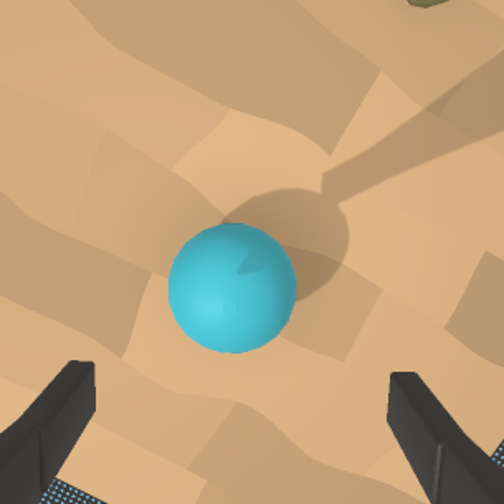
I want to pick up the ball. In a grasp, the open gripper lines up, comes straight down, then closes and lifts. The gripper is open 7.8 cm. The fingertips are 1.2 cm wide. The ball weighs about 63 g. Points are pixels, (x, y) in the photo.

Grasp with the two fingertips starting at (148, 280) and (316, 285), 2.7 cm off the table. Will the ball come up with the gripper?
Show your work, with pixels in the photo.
Way in: clear.
The fingers overlap it by 3.2 cm from their tips.
Width at the pads: 5.8 cm
Once gripped, the pads press on it head-on.
Weight: about 63 g
Center of mass: (232, 286), 0.1 cm horizontally from the middle of where it's gripped
The pads can hold that.
Answer: Yes
